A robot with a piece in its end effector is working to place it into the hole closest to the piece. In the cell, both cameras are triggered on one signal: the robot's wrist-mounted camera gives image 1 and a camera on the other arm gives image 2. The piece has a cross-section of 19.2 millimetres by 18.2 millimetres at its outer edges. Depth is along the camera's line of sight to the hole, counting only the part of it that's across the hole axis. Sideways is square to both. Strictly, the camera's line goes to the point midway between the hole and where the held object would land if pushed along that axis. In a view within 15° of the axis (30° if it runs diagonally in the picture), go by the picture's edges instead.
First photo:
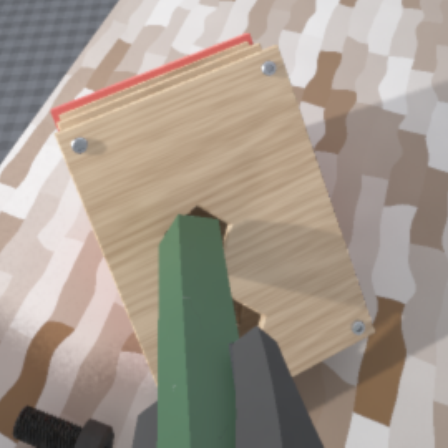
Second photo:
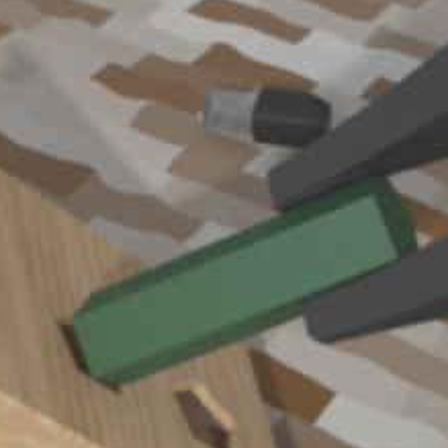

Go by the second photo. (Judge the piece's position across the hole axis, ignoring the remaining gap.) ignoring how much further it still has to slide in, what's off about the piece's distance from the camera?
it's too close

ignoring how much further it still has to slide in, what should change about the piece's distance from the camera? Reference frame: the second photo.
make it farther

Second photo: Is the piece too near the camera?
Yes

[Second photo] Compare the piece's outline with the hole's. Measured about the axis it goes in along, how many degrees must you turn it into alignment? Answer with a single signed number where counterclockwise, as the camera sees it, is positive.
-25 degrees

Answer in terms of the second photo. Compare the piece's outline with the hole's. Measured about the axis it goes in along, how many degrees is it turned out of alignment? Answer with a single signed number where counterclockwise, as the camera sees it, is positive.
+25 degrees

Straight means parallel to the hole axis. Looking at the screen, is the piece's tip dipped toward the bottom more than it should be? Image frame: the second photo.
No

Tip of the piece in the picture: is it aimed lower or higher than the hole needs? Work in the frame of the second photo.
higher
